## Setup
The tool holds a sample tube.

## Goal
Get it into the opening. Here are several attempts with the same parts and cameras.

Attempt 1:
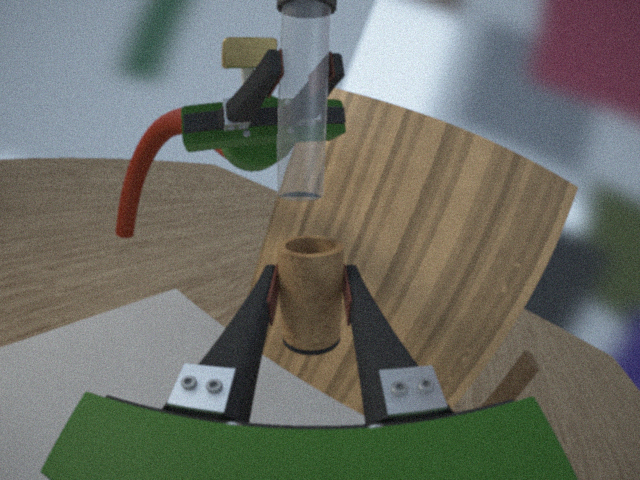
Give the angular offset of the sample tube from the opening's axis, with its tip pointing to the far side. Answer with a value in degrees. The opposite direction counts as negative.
6

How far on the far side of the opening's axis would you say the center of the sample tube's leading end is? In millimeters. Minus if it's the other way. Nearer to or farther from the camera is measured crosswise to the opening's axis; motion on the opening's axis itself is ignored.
14.1

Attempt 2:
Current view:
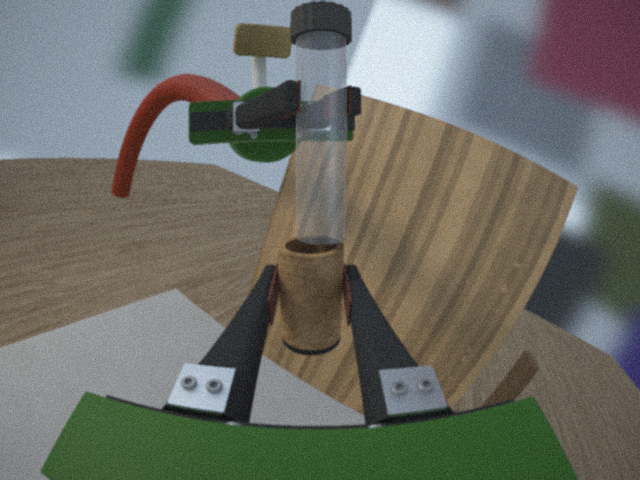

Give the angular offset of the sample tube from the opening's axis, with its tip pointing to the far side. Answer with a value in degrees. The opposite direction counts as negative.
0

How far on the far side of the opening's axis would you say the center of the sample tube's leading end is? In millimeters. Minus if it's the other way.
2.8
